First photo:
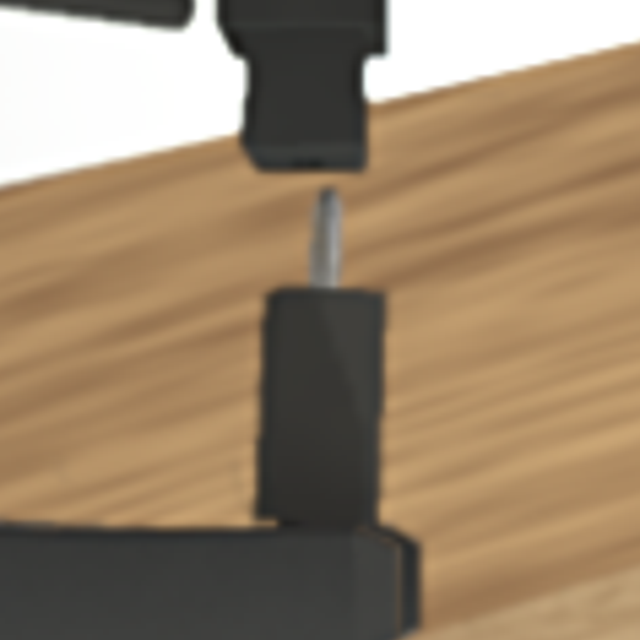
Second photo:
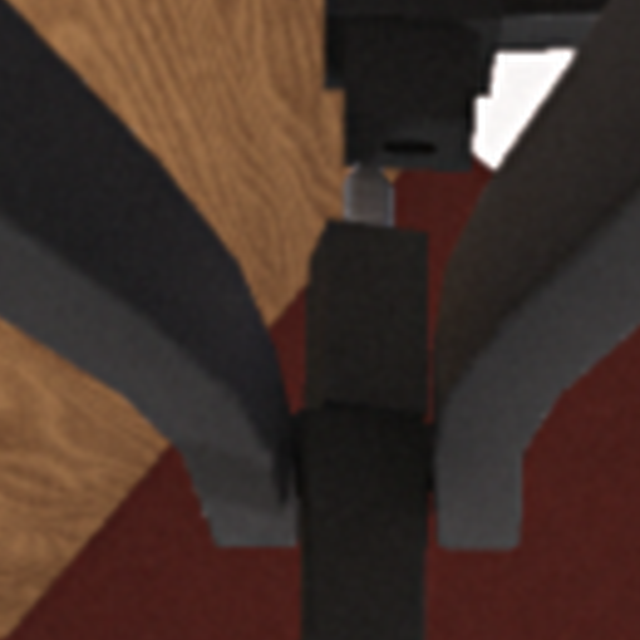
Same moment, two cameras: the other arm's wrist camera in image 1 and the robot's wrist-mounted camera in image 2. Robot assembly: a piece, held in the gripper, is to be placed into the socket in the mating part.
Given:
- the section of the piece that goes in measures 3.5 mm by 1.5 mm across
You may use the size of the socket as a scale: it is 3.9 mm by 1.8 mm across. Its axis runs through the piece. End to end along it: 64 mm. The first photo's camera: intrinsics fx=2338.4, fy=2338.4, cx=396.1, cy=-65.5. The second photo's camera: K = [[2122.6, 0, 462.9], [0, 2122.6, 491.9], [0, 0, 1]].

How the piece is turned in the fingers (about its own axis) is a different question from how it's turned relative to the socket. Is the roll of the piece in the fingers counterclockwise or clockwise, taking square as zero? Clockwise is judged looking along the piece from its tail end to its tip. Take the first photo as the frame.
clockwise

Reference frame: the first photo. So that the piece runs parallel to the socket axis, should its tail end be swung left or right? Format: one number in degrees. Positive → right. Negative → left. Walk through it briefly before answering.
Tip at (328, 188)
10 mm back along its center line: (321, 360)
If it were straight, that would be at (328, 360)
The difference has a component of 7.3 px left
At about 17.24 px/mm, that's 7.3 / 17.24 = 0.4 mm
Its tail end leans asin(0.4 / 10) = 2° that way, so its tip points right
Final answer: +2

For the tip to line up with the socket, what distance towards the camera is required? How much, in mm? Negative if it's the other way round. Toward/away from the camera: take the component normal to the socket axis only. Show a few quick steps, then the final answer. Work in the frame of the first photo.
The first photo: tip at (328, 188), socket at (306, 163)
The second photo: tip at (368, 168), socket at (408, 147)
Let g be the gap along the axis, d the offset away from the first photo's camera, and s the offset to the right in the first photo
s ≈ 1.2 mm
In the first photo it looks 1.5 mm out along the axis: 0.99 g + 0.14 d = 1.5
In the second photo it looks -2.7 mm across the axis (right is positive): -1.0 d - 0.09 s = -2.7
Solving: g = 1.1 mm, d = 2.6 mm
Final answer: +2.6

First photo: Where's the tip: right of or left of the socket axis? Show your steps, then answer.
Tip at (328, 188), socket at (306, 163)
Gap along the axis ≈ 1.1 mm
Pushed straight in, it lands at (327, 169)
Its miss has a component of 21.2 px right
Scale that way ≈ 17.07 px/mm
Offset = 21.2 / 17.07 = 1.2 mm
Final answer: right

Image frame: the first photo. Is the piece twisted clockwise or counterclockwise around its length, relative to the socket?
clockwise
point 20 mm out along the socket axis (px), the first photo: (307, 518)
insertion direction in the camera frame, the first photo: [-0.01, -0.97, 0.24]
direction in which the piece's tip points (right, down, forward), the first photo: [0.03, -0.97, 0.25]
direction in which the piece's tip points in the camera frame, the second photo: [-0.01, -0.92, 0.39]
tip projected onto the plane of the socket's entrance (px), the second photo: (368, 154)
